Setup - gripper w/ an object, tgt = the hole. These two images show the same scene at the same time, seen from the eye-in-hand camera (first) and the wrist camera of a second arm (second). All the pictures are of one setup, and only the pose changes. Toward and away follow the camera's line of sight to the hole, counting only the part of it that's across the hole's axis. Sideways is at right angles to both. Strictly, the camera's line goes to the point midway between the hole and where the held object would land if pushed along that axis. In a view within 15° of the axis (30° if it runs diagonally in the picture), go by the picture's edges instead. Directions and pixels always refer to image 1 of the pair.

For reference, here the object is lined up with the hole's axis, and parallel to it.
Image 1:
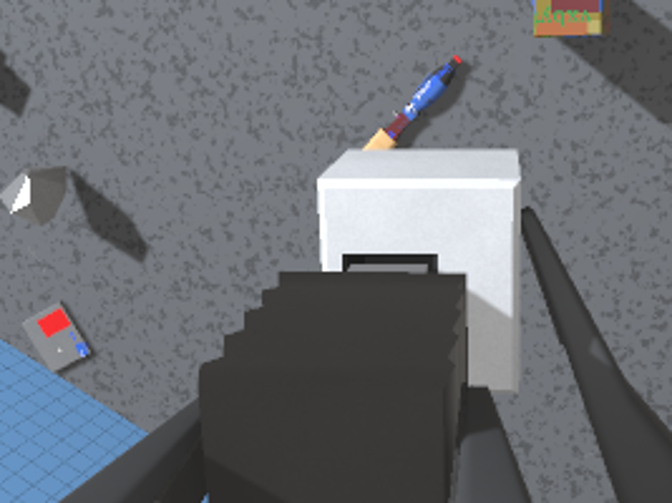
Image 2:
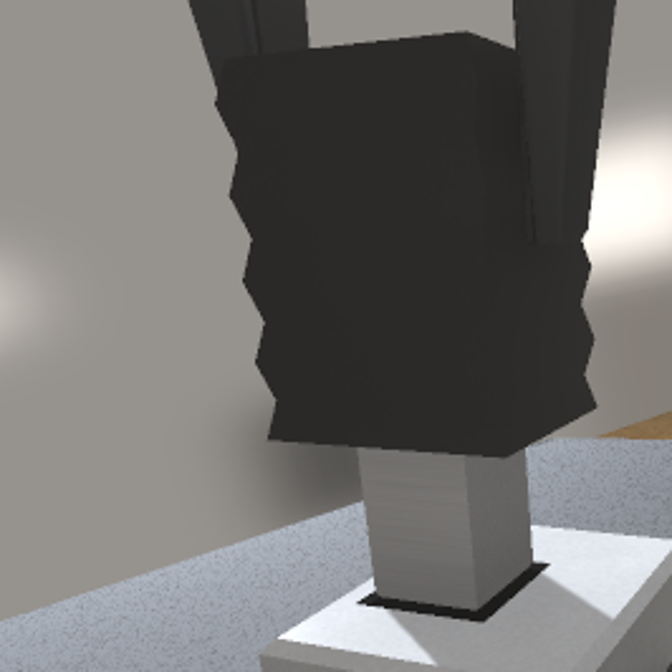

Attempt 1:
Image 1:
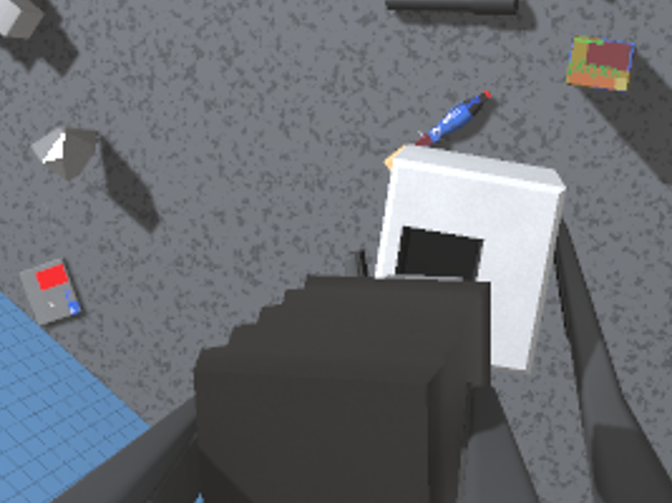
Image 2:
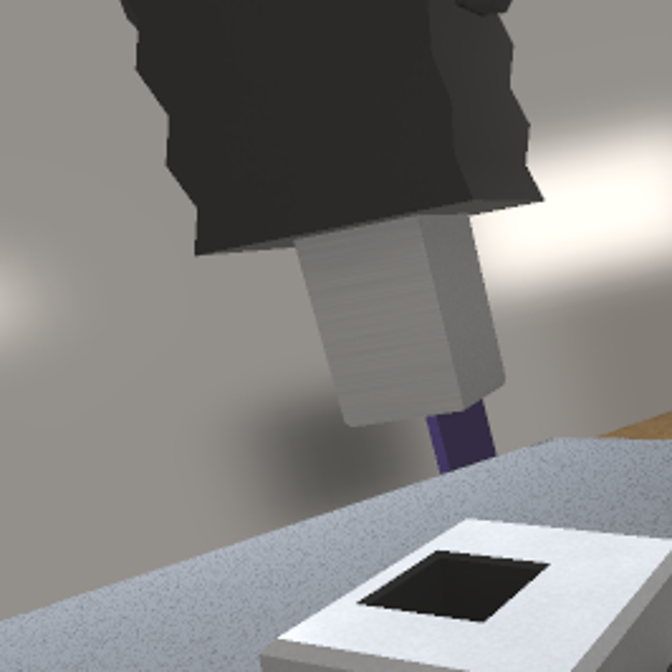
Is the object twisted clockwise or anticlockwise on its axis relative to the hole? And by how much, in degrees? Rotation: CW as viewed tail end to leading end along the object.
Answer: Anticlockwise, 10°
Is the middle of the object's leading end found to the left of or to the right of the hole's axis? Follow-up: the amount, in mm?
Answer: Left, 0.5 mm
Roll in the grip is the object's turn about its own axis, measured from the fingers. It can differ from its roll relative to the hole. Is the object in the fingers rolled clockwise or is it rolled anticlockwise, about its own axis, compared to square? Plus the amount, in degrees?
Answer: 0°
